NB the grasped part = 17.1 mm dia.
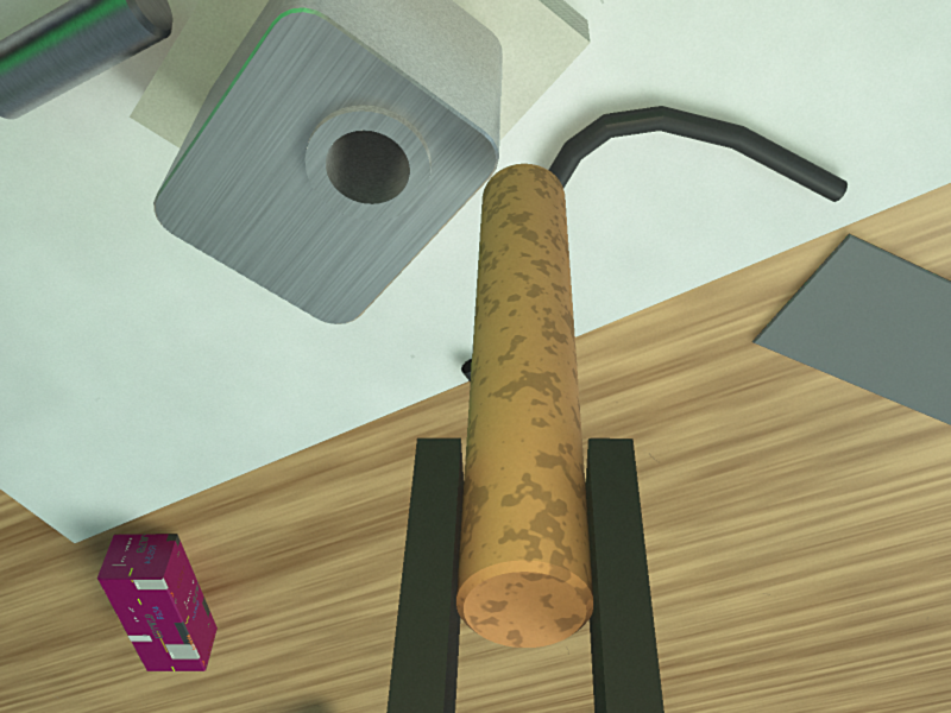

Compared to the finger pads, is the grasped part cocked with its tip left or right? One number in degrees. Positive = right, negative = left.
0
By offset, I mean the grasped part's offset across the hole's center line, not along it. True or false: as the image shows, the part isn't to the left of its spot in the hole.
True
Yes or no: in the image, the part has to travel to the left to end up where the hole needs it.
Yes
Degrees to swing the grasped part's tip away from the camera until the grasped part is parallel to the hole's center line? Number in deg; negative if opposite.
-3
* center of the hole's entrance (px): x=367, y=168
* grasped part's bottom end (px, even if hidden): x=523, y=198
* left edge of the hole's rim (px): x=325, y=163
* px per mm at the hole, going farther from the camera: 4.1
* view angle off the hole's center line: 32 deg
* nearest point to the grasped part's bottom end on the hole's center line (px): x=363, y=188
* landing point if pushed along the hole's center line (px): x=523, y=178
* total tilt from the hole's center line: 3 deg
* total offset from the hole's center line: 33.0 mm
